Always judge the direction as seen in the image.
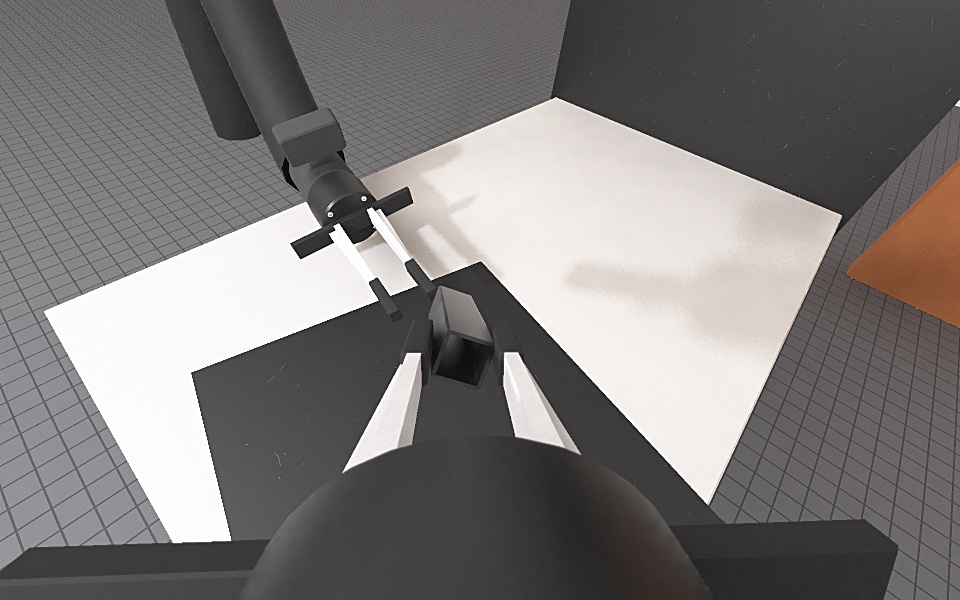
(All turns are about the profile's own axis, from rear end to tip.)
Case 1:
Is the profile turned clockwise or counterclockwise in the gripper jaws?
Clockwise
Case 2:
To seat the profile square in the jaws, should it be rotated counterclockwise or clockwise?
Counterclockwise
